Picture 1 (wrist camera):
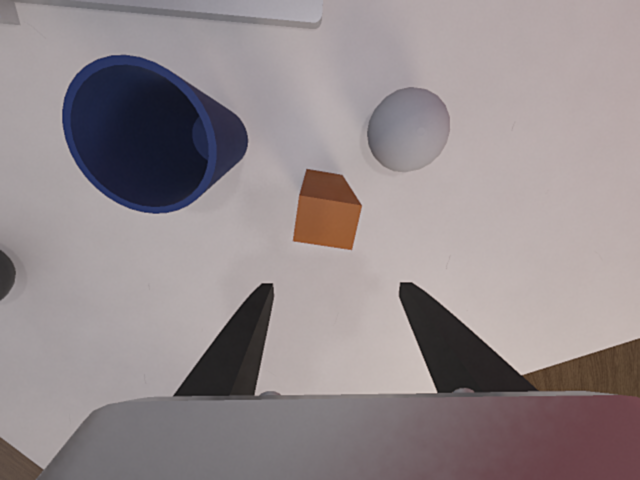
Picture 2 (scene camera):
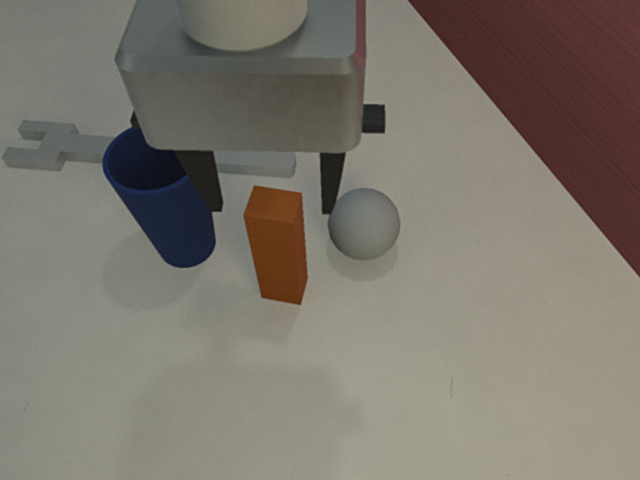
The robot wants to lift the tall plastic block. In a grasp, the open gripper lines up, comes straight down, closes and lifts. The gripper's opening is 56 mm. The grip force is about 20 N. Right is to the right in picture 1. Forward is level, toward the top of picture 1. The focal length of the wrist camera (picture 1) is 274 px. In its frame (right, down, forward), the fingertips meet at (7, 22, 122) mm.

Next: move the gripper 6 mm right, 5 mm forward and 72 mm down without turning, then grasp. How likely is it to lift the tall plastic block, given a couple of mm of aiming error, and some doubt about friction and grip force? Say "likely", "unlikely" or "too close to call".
unlikely

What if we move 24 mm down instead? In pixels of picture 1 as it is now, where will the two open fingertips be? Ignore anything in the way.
(280, 265) and (386, 264)

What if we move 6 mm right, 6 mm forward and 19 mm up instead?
(282, 303) and (431, 301)

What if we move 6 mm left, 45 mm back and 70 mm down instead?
(283, 291) and (358, 290)

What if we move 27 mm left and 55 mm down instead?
(243, 243) and (331, 243)

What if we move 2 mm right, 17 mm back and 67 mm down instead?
(291, 260) and (371, 259)

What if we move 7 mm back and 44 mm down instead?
(285, 261) and (377, 261)

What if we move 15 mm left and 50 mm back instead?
(249, 373) and (358, 372)

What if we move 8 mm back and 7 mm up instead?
(272, 313) and (401, 312)
